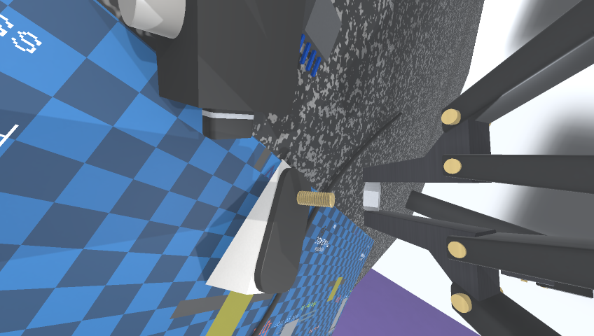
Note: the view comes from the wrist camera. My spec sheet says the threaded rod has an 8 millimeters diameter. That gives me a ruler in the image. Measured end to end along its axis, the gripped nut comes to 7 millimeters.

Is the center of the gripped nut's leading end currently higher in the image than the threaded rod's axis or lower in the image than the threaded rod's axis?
higher
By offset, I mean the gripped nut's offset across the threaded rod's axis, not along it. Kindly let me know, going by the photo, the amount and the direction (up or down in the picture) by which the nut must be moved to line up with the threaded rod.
Down, 3 mm
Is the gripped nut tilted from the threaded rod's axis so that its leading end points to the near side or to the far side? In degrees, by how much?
near side, 2°
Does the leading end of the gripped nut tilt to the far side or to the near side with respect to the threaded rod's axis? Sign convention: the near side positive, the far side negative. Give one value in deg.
+2
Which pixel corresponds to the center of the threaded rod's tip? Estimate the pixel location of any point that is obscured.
(332, 200)
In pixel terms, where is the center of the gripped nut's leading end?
(365, 195)
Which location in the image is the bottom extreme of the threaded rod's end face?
(332, 207)
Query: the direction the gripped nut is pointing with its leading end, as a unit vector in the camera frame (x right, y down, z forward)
[-0.89, -0.05, 0.45]
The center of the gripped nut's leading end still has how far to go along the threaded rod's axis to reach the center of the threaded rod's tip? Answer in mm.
15 mm
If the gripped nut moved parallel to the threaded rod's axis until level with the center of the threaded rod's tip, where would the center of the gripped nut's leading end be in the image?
(335, 193)
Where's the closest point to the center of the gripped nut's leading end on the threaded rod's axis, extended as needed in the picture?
(363, 202)
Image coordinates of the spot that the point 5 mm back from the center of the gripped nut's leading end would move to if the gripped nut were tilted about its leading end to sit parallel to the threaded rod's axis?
(375, 196)
